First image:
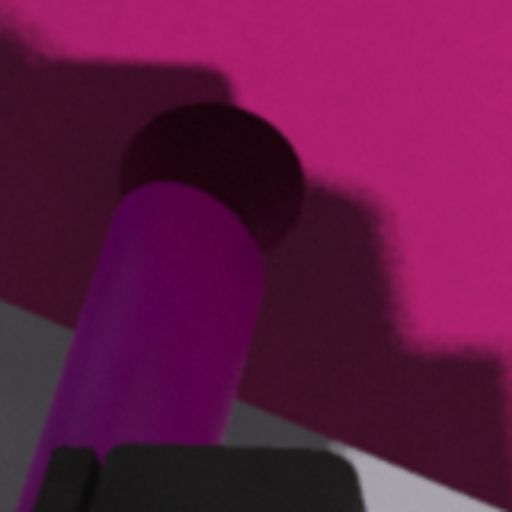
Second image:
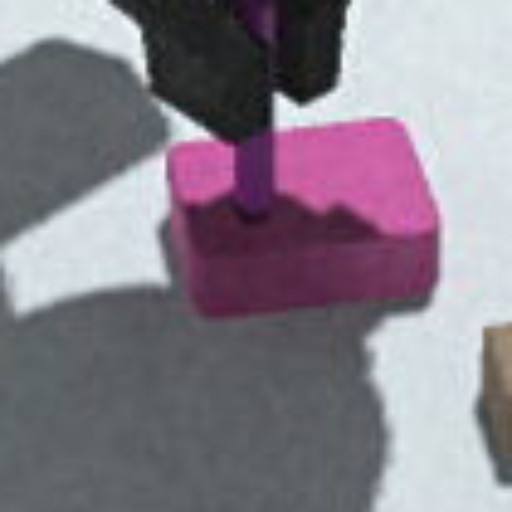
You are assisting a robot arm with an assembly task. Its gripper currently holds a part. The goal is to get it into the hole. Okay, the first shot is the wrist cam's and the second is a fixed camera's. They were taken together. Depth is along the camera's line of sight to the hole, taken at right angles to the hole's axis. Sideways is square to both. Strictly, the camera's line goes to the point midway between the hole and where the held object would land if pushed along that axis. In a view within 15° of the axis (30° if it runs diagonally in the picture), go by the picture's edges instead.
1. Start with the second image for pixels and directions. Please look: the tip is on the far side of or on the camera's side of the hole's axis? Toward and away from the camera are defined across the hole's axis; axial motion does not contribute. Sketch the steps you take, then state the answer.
The second image: tip at (255,200), hole at (252,207)
The first image: tip at (190,254), hole at (212,188)
Let g be the gap along the axis, d the offset away from the second image's camera, and s the offset to the right in the second image
s ≈ 0.4 mm
In the second image it looks 1.2 mm out along the axis: 0.78 g + 0.63 d = 1.2
In the first image it looks 3.2 mm out along the axis: 0.68 g - 0.69 d + 0.24 s = 3.2
Solving: g = 2.9 mm, d = -1.7 mm
=> Camera's side
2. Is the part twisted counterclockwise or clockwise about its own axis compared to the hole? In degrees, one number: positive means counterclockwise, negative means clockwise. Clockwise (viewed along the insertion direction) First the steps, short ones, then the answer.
Across its tip, its midline runs from (241,208) to (268,192)
Matched to the hole, that would run from (237,202) to (272,198)
So it's rolled about 32° counterclockwise
=> 32
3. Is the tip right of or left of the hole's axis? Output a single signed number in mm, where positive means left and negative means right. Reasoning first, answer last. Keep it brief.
Tip at (255,200), hole at (252,207)
Gap along the axis ≈ 2.9 mm
Pushed straight in, it lands at (255,212)
Its miss has a component of 2.4 px right
Scale that way ≈ 5.35 px/mm
Offset = 2.4 / 5.35 = 0.4 mm
=> -0.4
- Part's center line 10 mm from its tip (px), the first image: (143,411)
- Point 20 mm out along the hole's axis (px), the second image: (251,122)
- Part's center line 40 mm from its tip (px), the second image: (252,26)
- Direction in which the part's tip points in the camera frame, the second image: [0.06, 0.80, 0.60]
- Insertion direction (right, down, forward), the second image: [0.06, 0.80, 0.60]
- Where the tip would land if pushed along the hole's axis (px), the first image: (202,213)
